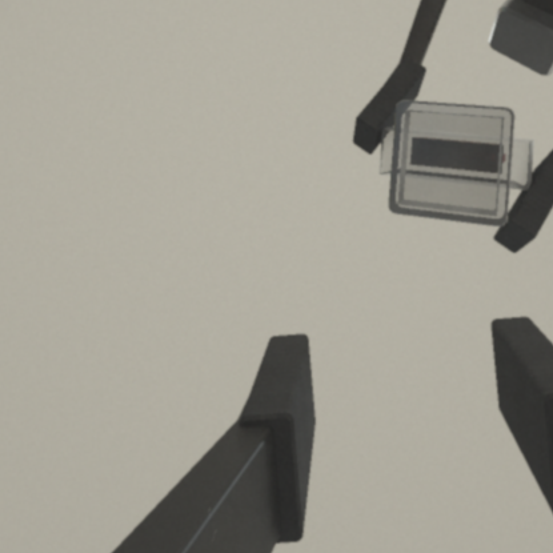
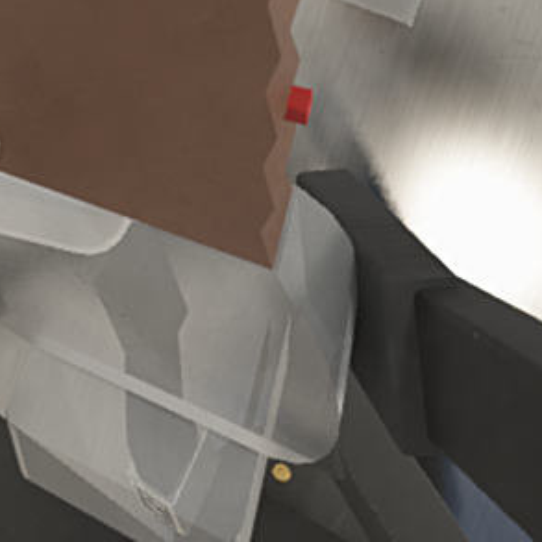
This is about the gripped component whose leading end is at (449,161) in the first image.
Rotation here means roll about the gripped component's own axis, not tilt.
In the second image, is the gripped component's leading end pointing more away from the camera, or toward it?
Away
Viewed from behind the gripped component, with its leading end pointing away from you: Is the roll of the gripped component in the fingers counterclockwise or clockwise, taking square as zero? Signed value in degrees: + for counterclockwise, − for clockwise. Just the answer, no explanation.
-28
